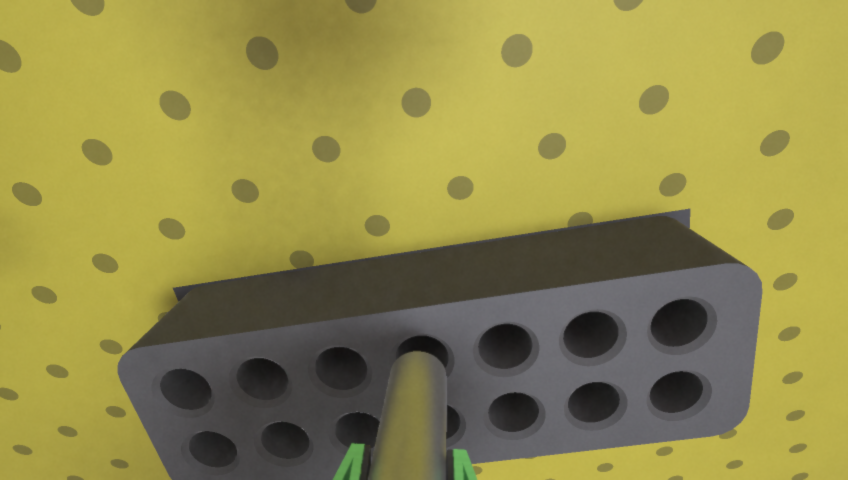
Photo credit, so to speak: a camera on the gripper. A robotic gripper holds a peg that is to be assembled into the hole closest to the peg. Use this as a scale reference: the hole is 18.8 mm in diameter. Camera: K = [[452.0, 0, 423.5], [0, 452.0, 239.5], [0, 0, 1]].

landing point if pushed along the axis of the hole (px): (419, 350)
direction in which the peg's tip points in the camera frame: [0.05, -0.29, 0.96]
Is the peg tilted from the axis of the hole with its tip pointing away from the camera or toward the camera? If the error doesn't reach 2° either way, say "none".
away
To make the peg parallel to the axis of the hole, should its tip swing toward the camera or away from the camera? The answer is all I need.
toward
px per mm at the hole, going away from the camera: 2.4
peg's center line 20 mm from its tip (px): (413, 418)
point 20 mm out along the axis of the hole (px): (420, 401)
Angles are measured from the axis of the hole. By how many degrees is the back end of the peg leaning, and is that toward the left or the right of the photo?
2°, toward the left.
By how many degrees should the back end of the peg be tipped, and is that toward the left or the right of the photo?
2°, toward the right.
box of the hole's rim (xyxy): [395, 338, 448, 383]
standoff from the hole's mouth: 14 mm
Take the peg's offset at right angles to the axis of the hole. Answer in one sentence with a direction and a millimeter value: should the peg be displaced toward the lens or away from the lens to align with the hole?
It should be displaced 5 mm away from the lens.
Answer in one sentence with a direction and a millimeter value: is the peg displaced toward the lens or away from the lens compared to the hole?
It is displaced 5 mm toward the lens.
